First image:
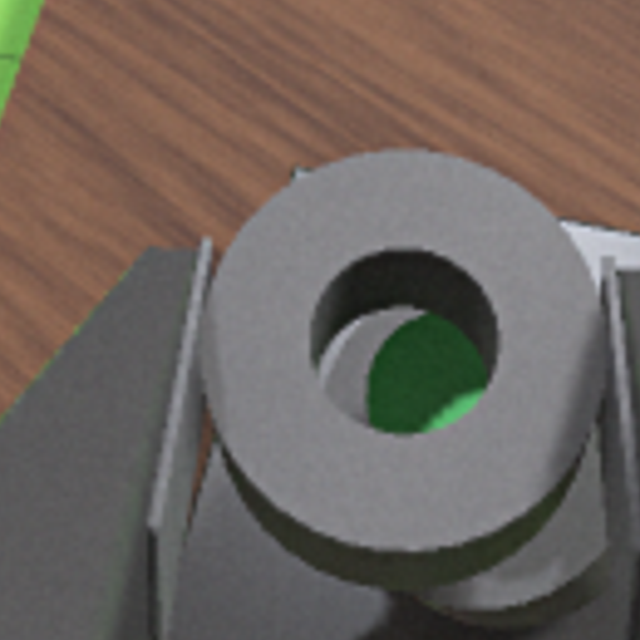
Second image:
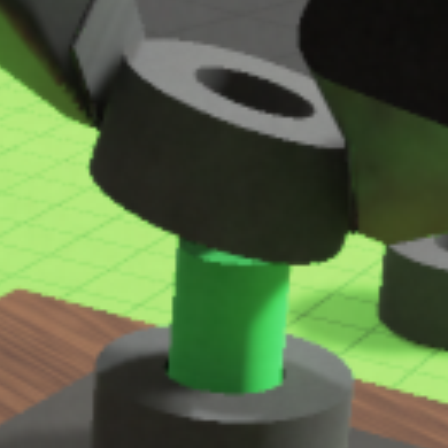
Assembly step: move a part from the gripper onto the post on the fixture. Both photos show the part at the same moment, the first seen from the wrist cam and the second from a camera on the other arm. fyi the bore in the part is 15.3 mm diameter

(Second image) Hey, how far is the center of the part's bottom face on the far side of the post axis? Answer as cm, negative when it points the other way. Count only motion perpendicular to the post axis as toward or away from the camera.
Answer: -0.08
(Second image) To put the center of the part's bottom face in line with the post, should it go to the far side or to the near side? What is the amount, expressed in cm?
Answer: Far side, 0.08 cm
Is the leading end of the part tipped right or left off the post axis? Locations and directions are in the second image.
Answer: Left
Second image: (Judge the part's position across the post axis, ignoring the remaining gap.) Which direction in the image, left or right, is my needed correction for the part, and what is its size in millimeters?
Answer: Right, 2.8 mm
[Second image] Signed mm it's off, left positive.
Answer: 2.8 mm
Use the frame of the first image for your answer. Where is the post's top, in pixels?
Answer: (442, 389)
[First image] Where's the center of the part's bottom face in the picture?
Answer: (402, 393)
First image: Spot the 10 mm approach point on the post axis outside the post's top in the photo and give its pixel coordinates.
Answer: (418, 362)
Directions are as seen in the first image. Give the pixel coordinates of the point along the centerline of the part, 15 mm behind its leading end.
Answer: (404, 339)
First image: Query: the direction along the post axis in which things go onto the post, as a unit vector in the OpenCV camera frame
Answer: [0.23, 0.47, 0.85]
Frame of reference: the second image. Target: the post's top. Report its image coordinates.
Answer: (234, 244)
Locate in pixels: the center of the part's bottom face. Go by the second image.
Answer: (214, 206)
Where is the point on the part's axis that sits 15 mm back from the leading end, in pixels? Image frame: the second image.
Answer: (254, 92)
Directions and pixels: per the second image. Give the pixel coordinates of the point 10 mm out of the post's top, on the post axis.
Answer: (241, 166)
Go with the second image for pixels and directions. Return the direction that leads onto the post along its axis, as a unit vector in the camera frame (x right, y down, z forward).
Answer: [-0.04, 0.90, 0.44]
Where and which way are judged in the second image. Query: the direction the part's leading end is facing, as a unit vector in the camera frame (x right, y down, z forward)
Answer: [-0.28, 0.86, 0.44]
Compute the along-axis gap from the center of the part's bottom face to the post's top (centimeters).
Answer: 0.50 cm
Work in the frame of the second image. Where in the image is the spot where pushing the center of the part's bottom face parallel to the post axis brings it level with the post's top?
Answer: (212, 245)
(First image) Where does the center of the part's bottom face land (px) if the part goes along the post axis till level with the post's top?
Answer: (414, 406)
